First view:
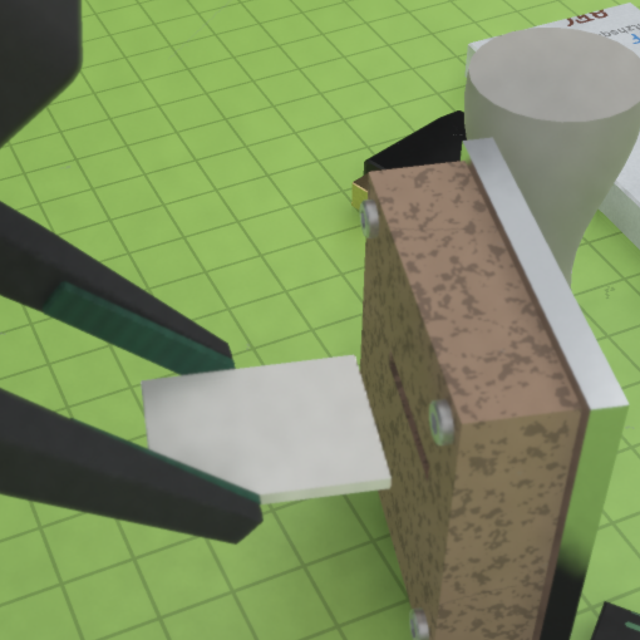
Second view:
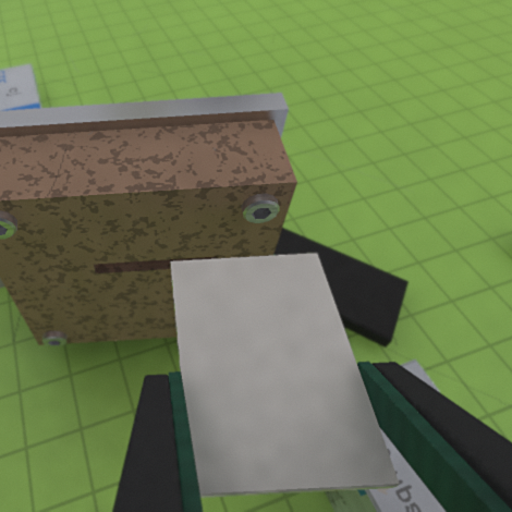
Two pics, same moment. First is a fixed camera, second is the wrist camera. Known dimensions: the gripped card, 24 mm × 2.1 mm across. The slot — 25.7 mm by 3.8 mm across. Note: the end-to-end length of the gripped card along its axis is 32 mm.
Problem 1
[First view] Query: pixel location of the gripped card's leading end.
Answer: (372, 418)
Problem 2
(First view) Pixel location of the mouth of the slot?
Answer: (408, 412)
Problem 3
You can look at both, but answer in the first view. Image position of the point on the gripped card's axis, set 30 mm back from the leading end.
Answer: (161, 444)
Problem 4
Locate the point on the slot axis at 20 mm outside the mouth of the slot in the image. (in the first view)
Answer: (283, 428)
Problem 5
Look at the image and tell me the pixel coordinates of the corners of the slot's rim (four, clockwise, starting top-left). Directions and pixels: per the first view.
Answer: (390, 348), (429, 465), (427, 482), (389, 364)
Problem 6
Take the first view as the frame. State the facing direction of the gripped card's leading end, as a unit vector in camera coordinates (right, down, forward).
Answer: [0.99, -0.12, 0.04]
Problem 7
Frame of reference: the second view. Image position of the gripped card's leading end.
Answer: (242, 259)
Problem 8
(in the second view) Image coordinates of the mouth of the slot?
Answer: (156, 265)
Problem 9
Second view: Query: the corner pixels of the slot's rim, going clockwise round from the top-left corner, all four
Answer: (93, 264), (218, 256), (217, 266), (95, 273)
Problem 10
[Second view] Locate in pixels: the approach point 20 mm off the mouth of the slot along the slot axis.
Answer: (163, 362)
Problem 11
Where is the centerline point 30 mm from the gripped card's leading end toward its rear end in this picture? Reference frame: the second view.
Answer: (289, 472)
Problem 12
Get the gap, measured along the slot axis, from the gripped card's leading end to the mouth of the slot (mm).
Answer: 9.5 mm
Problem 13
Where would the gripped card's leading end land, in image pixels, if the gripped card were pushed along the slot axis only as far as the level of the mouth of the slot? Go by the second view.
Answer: (232, 214)
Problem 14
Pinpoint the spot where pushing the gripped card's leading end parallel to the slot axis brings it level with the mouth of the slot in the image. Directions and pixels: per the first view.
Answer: (438, 410)
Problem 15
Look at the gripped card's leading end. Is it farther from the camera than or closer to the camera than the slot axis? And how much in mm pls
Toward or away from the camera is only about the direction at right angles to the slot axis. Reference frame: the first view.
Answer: Closer, 20.9 mm
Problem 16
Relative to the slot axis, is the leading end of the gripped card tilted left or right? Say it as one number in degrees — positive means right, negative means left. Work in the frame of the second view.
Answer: 0
